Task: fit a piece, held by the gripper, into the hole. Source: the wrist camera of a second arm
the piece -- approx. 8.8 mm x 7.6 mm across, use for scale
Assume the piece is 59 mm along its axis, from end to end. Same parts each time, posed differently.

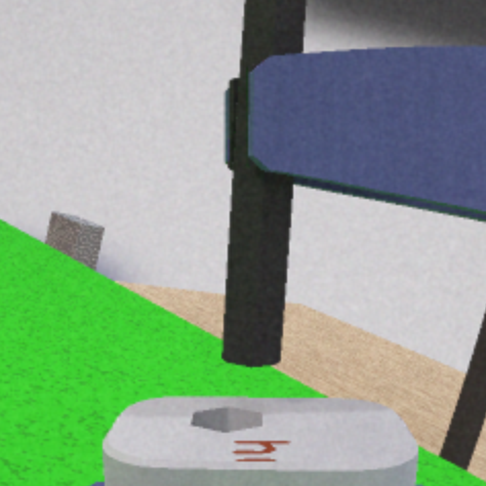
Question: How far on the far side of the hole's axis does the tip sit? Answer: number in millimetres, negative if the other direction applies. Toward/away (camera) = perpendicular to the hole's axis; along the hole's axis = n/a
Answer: +6.1

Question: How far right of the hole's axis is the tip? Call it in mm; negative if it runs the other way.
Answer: +3.0

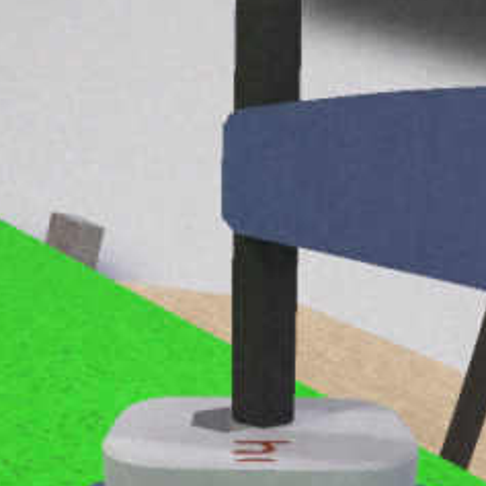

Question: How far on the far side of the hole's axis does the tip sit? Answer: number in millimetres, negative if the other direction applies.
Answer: -0.2

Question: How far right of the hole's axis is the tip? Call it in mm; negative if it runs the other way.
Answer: +4.6

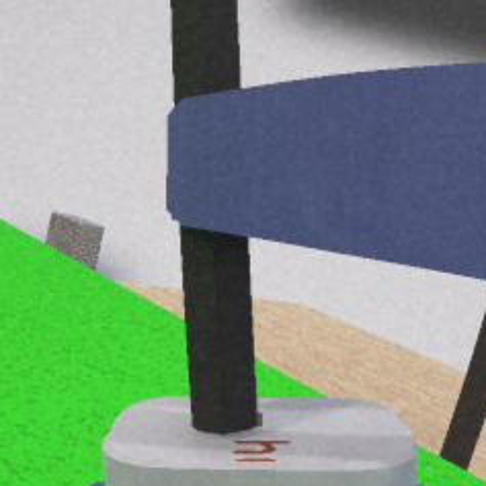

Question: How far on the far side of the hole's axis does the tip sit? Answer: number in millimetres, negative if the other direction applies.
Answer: -4.0

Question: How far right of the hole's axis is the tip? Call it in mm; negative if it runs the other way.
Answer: -0.1

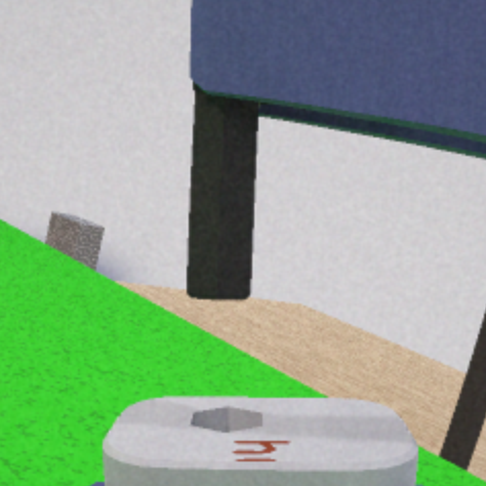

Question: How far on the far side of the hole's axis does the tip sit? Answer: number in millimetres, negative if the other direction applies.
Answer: +1.0

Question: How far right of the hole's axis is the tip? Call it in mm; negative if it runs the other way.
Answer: -1.0

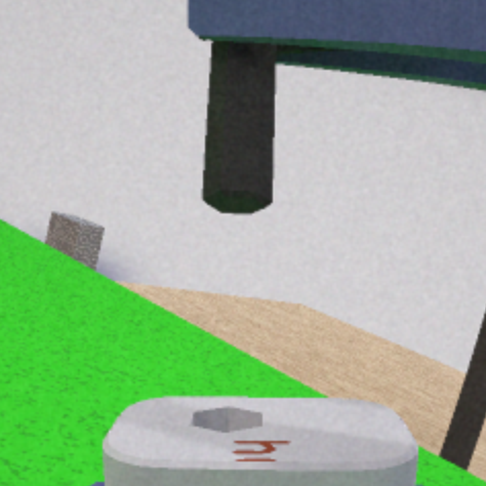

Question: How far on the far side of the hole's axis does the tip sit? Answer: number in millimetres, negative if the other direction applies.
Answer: +3.5

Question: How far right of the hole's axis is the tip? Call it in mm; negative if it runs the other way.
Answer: +1.2

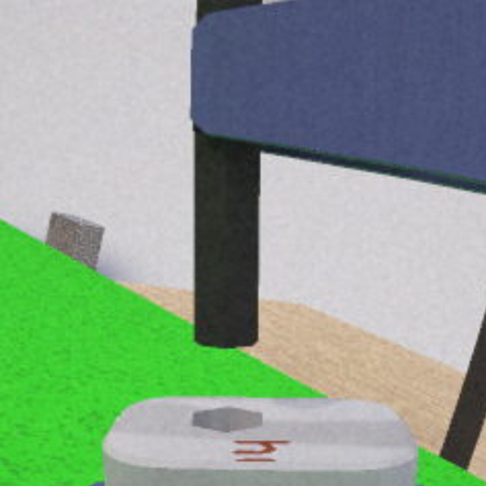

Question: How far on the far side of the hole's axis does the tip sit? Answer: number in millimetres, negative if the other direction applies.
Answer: 0.0

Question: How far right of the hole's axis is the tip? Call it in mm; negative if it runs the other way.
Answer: 0.0

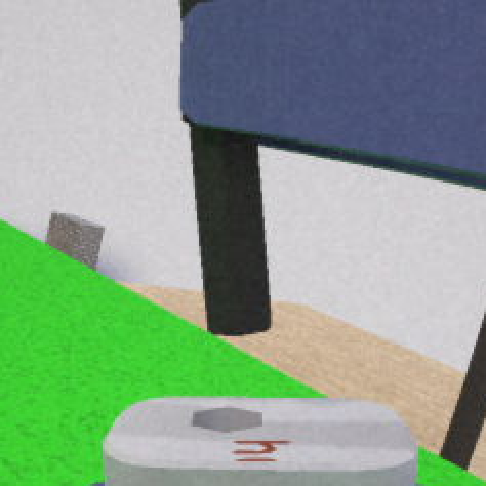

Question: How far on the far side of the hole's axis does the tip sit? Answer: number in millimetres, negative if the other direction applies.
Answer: -0.1

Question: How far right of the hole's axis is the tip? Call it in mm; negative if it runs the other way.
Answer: +1.7

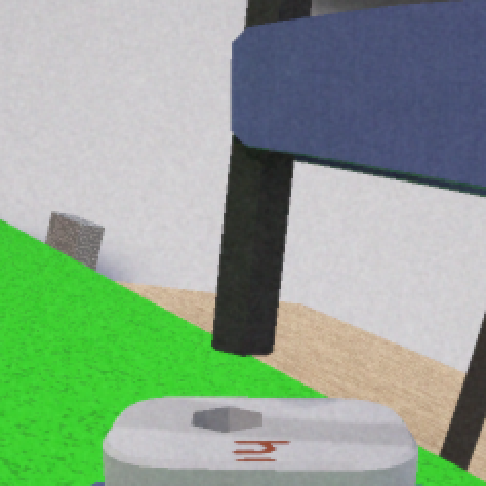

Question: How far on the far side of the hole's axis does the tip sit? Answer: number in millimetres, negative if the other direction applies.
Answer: +1.8

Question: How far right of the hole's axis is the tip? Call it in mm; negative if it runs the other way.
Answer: +1.8
